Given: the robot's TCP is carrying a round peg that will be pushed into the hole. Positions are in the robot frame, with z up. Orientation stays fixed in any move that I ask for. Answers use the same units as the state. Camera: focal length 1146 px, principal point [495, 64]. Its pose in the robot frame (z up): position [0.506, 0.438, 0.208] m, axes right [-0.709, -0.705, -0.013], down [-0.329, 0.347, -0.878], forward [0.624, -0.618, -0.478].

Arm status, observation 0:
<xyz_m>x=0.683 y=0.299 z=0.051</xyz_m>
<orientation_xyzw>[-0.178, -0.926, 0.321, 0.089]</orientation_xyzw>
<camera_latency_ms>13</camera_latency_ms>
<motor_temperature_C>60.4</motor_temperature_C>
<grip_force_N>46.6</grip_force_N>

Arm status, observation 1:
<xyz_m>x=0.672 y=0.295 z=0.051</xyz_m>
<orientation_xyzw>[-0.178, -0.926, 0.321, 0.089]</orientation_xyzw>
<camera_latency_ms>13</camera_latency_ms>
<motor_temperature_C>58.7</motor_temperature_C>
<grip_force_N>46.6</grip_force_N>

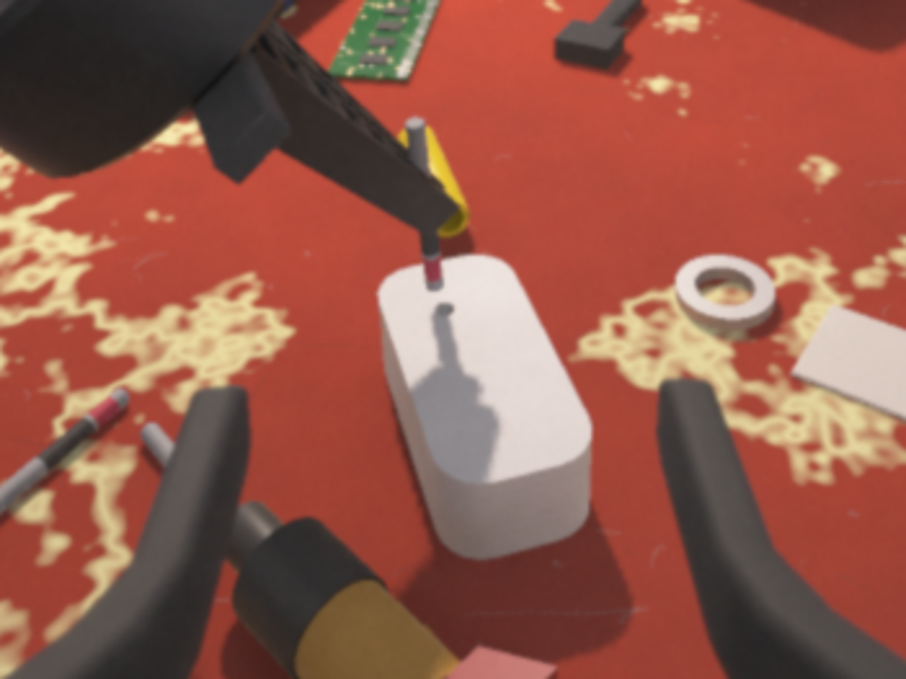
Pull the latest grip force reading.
46.6 N

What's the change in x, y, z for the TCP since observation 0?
x=-0.011 y=-0.004 z=0.000
